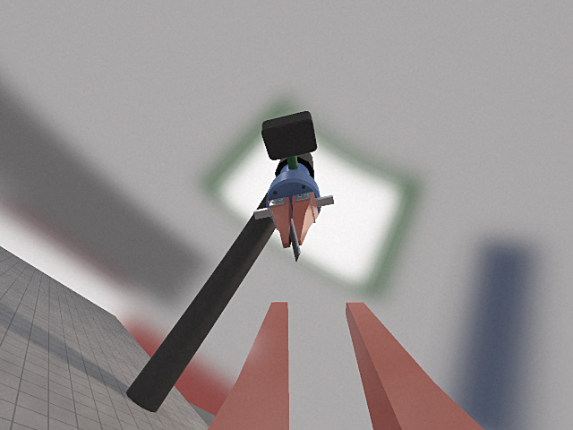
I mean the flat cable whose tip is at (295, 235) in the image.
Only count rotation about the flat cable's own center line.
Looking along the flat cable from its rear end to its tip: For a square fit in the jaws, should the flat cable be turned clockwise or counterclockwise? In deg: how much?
counterclockwise, 5°
